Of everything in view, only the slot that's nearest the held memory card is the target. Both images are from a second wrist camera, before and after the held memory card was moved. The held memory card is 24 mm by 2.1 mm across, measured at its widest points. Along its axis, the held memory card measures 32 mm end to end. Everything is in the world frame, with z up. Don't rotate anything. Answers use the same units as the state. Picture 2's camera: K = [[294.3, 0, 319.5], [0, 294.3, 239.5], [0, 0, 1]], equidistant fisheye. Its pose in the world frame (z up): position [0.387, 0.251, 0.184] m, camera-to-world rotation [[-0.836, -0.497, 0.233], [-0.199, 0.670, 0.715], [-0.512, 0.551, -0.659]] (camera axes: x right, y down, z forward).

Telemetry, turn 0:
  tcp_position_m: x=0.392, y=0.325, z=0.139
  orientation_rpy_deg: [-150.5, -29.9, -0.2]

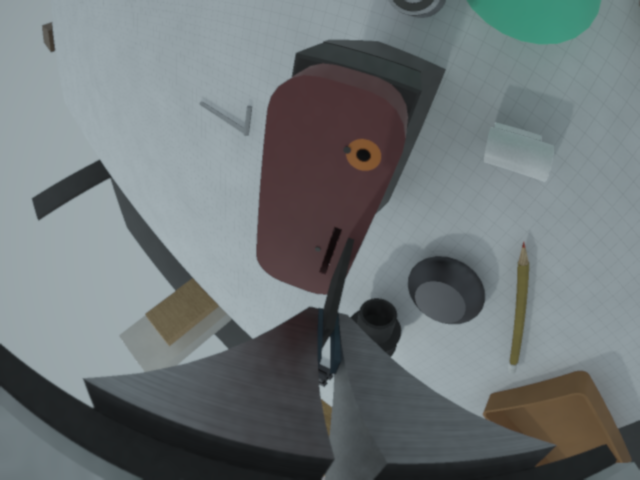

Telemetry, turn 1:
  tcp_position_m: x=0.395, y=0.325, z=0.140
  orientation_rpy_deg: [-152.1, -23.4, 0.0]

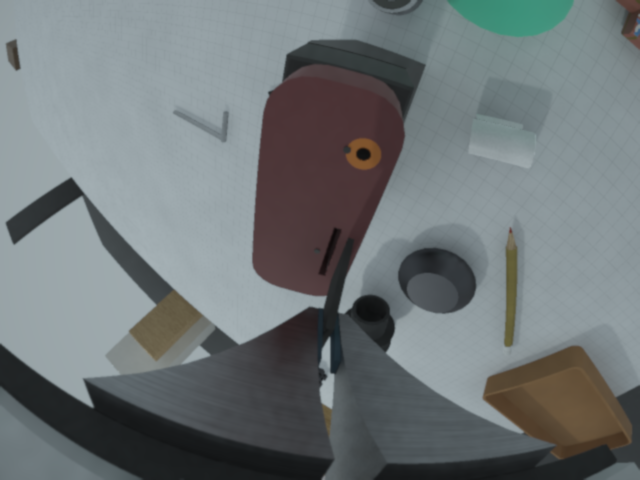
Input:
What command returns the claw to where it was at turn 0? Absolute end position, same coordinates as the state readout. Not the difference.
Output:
x=0.392, y=0.325, z=0.139
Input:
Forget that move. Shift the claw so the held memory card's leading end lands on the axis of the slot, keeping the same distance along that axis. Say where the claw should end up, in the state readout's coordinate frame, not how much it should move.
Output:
x=0.399, y=0.324, z=0.142
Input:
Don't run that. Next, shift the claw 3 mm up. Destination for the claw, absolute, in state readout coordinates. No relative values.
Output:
x=0.395, y=0.325, z=0.143
